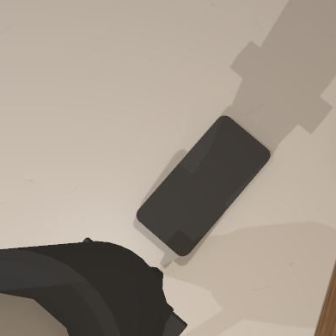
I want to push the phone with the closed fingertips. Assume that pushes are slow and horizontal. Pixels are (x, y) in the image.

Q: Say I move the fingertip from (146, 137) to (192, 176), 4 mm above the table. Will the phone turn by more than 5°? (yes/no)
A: no
